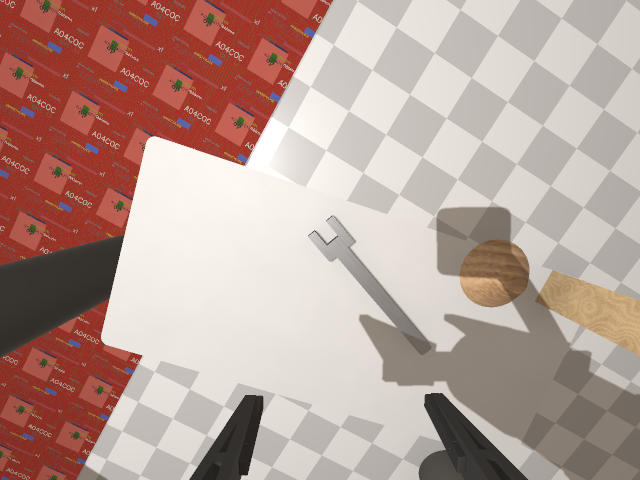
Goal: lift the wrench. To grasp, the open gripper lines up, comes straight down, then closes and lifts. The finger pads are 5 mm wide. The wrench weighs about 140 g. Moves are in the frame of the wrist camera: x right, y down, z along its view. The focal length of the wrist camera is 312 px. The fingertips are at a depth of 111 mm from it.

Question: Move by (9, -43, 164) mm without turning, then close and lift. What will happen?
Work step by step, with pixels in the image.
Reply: Open fingertips: (307, 256) and (371, 255)
Their height above the table: 11 mm
Way in: clear.
Between the pads: nothing. They close 3 mm short of it.
Answer: The fingers miss it, and close on air.

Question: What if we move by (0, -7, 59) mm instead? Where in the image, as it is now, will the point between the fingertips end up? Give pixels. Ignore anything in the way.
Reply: (335, 332)

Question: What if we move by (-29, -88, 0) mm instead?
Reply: (262, 153)

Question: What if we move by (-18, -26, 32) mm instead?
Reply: (300, 307)

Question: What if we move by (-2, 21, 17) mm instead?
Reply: (334, 428)

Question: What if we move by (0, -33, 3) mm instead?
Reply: (343, 306)

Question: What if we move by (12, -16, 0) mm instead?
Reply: (376, 355)
